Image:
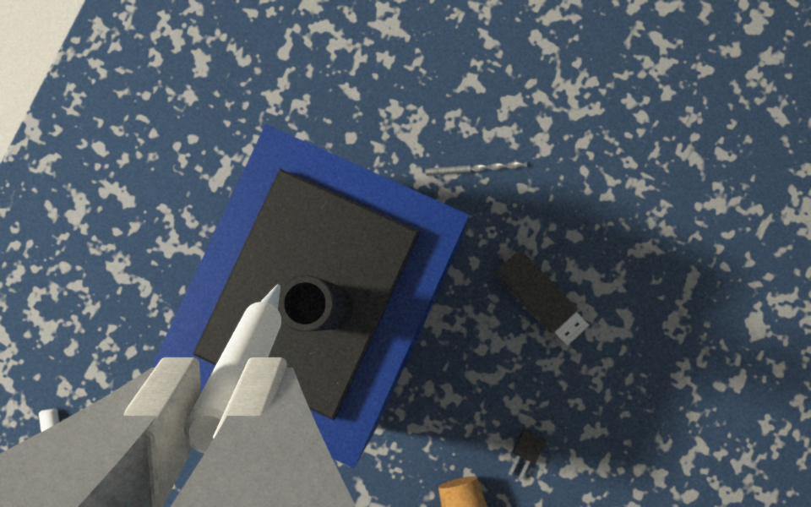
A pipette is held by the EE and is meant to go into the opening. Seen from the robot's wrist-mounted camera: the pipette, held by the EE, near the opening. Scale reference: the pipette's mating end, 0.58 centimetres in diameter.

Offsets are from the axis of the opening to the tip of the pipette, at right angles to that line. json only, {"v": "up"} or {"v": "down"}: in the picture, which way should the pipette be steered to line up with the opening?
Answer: {"v": "down"}
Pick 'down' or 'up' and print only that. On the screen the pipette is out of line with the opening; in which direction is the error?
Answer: up
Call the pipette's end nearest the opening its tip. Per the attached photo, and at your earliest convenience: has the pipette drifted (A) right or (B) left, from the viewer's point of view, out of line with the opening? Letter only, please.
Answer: B
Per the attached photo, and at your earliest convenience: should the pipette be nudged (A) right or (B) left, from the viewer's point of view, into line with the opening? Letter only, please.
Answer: A
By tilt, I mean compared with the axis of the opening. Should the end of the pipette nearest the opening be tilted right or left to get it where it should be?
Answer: right
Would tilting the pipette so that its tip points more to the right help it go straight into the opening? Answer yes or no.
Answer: yes
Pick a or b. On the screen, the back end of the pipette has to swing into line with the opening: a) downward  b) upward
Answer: b
